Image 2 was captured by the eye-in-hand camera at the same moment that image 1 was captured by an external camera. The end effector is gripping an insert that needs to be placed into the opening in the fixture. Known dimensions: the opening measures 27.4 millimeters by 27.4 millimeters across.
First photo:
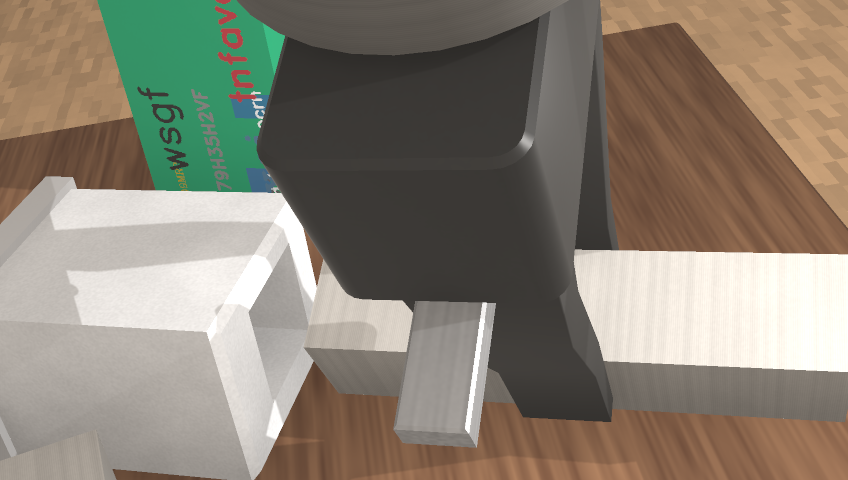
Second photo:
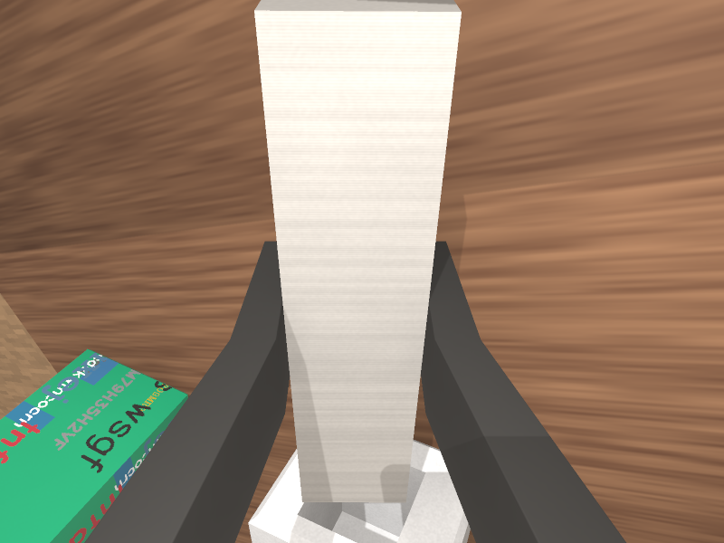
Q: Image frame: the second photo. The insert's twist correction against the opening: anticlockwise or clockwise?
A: The twist correction is clockwise.
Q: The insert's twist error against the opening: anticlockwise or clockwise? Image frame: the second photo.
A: The twist error is anticlockwise.
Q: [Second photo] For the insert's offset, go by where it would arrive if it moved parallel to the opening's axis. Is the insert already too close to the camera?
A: No
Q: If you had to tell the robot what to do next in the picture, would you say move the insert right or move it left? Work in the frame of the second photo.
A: I'd say move it right.
